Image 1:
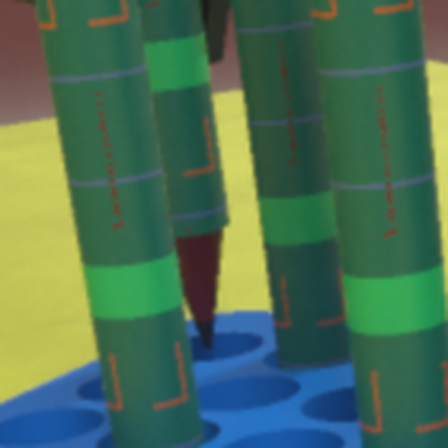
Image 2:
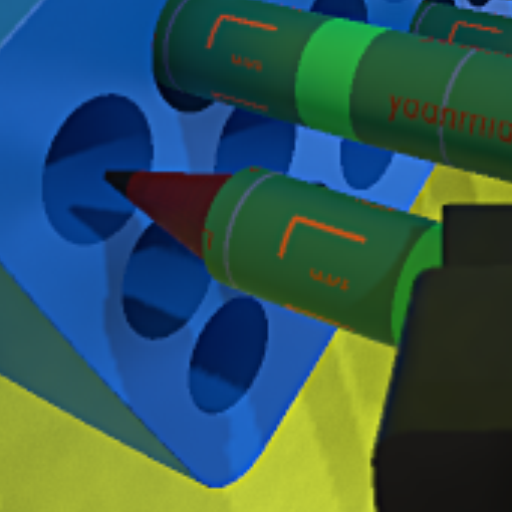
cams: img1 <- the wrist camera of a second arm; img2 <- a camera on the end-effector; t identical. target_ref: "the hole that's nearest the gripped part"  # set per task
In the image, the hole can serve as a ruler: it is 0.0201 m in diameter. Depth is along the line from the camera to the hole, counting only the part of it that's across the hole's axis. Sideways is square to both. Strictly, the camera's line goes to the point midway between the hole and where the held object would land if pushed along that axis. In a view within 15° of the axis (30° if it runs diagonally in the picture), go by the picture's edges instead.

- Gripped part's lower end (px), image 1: (208, 348)
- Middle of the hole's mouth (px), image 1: (211, 346)
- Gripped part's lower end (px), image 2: (107, 175)
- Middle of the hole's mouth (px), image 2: (99, 170)
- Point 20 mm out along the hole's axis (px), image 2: (219, 215)
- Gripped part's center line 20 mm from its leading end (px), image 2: (227, 220)
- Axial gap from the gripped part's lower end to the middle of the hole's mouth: 0.2 mm
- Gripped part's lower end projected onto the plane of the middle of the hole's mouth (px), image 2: (106, 175)
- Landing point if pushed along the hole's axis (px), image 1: (208, 349)
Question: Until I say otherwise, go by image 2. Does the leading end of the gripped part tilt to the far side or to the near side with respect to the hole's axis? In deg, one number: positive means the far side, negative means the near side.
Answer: 0
